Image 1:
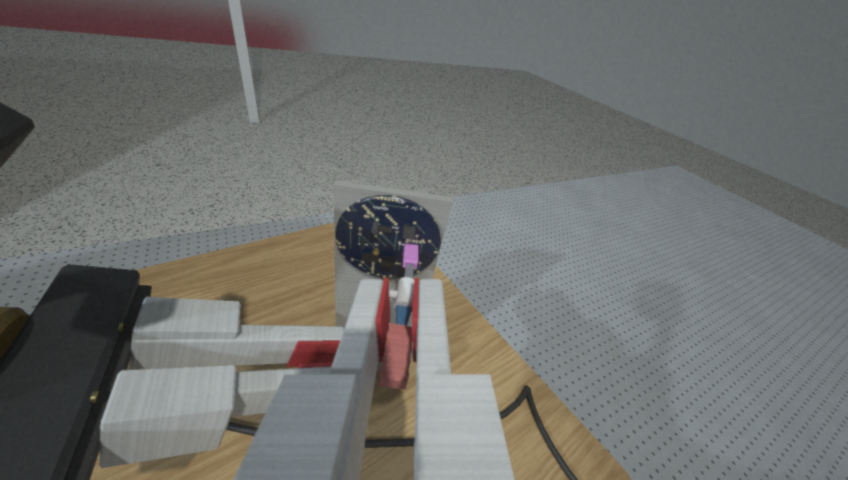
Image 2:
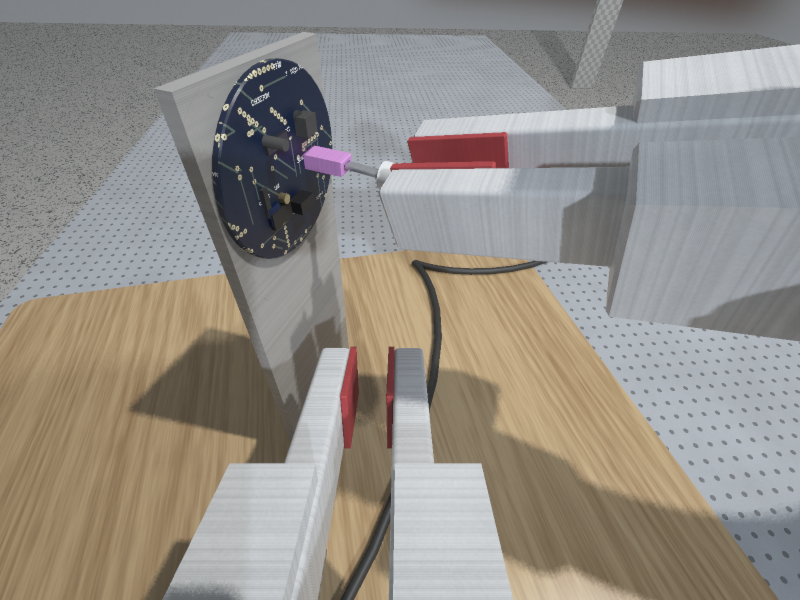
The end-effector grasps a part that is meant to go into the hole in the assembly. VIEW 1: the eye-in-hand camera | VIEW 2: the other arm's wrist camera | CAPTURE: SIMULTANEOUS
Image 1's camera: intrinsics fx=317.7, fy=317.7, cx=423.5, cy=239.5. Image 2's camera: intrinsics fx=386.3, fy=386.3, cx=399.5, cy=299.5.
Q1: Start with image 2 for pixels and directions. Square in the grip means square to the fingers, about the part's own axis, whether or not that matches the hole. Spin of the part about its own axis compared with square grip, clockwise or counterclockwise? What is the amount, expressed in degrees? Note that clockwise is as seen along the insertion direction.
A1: Unclear from this view: probably between 18.0° clockwise and 15.0° counterclockwise. A closer look or another angle would help.

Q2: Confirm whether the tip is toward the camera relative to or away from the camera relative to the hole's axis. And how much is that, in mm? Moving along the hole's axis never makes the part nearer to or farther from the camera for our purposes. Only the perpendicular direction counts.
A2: Toward, 0.1 mm

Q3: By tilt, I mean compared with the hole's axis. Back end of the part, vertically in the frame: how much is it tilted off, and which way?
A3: 2.8°, down

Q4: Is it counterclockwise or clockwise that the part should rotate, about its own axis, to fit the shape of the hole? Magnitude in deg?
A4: Can't tell exactly from this view: somewhere between 16.0° clockwise and 17.0° counterclockwise. A closer look or another angle would help.
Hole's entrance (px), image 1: [410, 265]
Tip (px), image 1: [410, 265]
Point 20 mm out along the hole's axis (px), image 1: [408, 291]
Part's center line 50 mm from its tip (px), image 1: [399, 342]
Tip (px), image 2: [347, 165]
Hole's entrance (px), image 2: [347, 165]
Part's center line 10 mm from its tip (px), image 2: [372, 172]
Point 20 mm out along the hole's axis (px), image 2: [398, 176]
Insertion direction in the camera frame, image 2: [-0.93, -0.28, 0.23]
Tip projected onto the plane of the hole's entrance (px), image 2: [347, 165]
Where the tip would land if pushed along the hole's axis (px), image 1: [410, 264]

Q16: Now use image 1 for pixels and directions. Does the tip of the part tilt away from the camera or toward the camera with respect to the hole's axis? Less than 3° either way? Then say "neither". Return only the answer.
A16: neither
